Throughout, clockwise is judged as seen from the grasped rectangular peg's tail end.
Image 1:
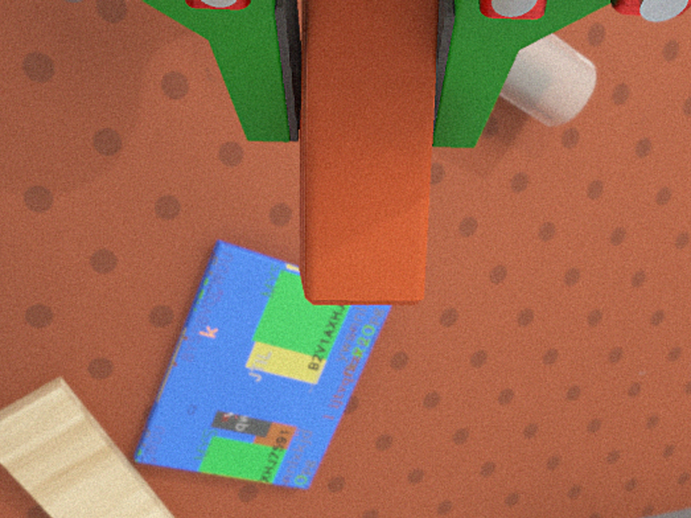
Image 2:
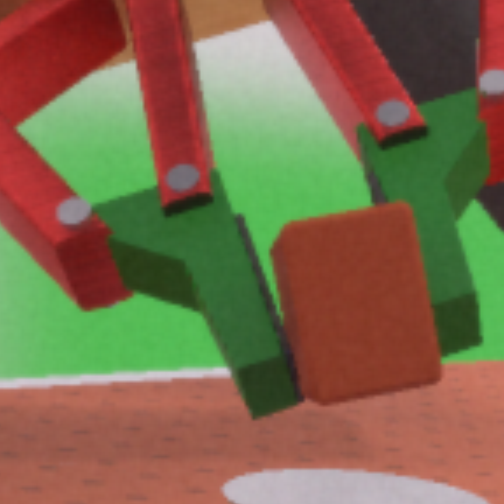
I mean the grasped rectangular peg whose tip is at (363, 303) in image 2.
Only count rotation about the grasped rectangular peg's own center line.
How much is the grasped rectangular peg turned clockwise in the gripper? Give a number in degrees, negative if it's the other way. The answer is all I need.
-7.2

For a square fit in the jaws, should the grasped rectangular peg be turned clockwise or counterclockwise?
clockwise
